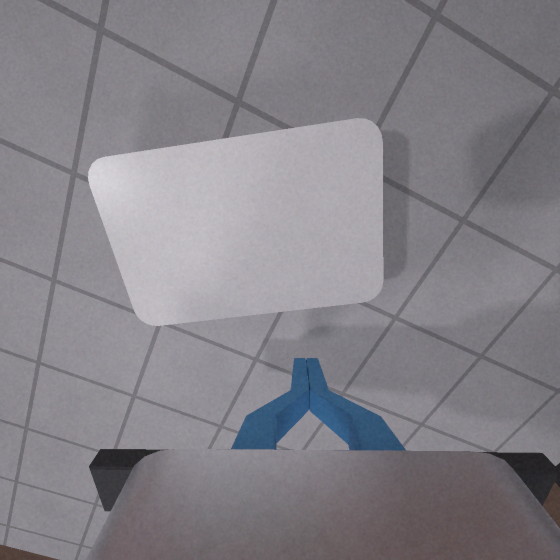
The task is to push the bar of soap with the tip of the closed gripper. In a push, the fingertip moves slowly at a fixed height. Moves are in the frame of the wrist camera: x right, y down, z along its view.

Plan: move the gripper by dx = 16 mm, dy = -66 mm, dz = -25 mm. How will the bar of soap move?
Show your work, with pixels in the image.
The push goes from (305, 368) to (356, 208).
In the image, it goes mostly up.
The center of mass is at (249, 228).
The push's line passes right of the center of mass.
Pushing up, right of the center of mass, turns it counterclockwise.
Answer: It slides, and turns counterclockwise by about 35° (seen from above).
